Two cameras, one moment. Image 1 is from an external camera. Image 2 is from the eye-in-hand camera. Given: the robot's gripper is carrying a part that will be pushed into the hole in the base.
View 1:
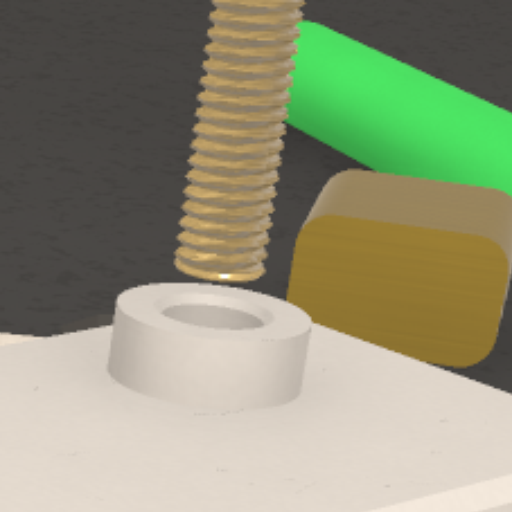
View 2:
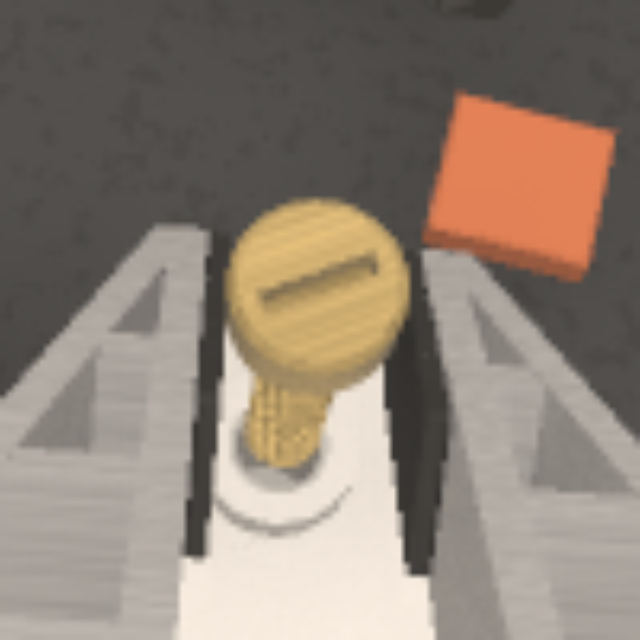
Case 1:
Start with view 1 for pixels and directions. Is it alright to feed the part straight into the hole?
Yes. It's lined up and straight, so guide it straight in.
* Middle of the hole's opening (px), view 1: [213, 311]
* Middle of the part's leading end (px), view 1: [218, 270]
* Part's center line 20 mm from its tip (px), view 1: [252, 41]
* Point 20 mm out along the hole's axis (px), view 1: [247, 85]
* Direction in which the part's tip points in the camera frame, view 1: [-0.06, 0.91, 0.41]
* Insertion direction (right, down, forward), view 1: [-0.06, 0.91, 0.42]
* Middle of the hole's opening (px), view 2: [279, 444]
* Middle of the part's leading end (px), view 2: [282, 431]
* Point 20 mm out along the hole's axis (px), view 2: [292, 393]
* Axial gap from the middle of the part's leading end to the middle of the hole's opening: 3.6 mm
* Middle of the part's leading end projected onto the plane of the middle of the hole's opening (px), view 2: [280, 440]
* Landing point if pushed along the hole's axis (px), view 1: [212, 309]
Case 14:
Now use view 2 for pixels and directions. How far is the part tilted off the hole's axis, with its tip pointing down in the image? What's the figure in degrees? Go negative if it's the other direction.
0
